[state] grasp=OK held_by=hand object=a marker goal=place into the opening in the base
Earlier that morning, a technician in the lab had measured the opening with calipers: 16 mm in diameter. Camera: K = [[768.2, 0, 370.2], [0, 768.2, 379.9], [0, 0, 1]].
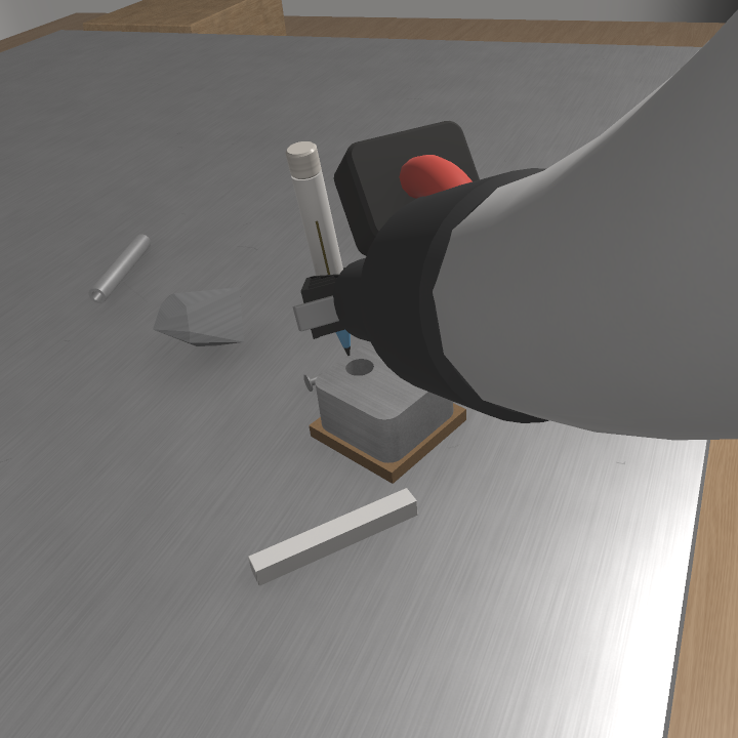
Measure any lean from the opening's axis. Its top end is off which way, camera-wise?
Toward the camera.

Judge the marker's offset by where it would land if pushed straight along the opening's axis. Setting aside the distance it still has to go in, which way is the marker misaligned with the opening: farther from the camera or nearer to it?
Farther

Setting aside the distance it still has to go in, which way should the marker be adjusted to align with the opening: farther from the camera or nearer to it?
Nearer

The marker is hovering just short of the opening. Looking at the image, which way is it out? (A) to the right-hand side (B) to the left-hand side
B

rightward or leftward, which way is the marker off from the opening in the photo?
leftward

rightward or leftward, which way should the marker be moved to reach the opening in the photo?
rightward

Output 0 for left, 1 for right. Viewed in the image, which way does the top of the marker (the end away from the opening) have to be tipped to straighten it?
1

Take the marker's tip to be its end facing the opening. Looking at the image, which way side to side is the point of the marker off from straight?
Right

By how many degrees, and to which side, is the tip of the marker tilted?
5° to the right
